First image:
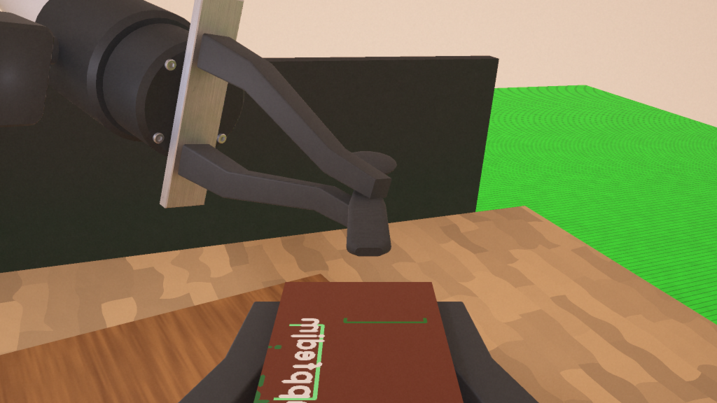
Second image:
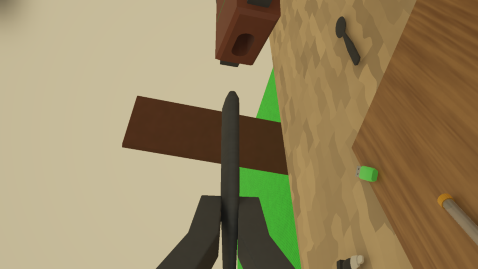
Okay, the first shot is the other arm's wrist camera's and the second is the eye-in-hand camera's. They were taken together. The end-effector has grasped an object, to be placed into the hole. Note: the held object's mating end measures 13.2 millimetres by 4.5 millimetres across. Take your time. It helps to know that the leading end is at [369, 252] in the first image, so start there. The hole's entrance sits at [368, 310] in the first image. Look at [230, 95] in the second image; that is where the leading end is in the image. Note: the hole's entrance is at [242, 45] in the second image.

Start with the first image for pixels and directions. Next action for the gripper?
Move the object 5.2 mm to the far side. Then guide it straight in.

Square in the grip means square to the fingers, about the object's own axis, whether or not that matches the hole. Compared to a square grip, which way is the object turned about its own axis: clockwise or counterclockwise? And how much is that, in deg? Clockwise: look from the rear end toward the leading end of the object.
16° clockwise

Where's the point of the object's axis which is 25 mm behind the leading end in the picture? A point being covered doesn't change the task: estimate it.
[367, 222]

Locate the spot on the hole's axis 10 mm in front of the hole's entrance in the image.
[367, 292]

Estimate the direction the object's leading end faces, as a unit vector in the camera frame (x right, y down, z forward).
[0.00, 0.30, -0.95]

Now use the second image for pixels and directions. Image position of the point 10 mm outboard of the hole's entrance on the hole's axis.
[242, 64]

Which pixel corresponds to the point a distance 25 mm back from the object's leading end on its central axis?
[230, 152]

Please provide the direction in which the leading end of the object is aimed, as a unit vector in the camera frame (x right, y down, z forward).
[0.00, -0.90, 0.43]

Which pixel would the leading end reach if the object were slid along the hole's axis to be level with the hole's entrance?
[230, 43]

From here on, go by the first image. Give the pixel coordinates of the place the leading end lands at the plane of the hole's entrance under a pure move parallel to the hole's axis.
[370, 291]
